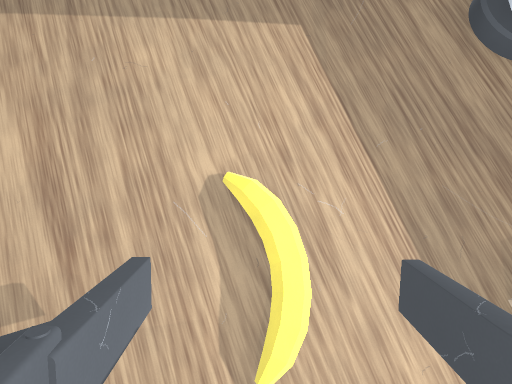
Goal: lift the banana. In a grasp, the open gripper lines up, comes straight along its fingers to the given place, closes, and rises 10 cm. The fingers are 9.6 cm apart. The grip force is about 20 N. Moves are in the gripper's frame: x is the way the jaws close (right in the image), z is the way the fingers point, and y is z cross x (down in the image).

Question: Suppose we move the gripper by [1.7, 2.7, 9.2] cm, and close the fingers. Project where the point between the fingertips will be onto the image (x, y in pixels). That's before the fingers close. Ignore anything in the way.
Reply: [291, 269]

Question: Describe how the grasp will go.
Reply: It's held firmly, and lifts cleanly.
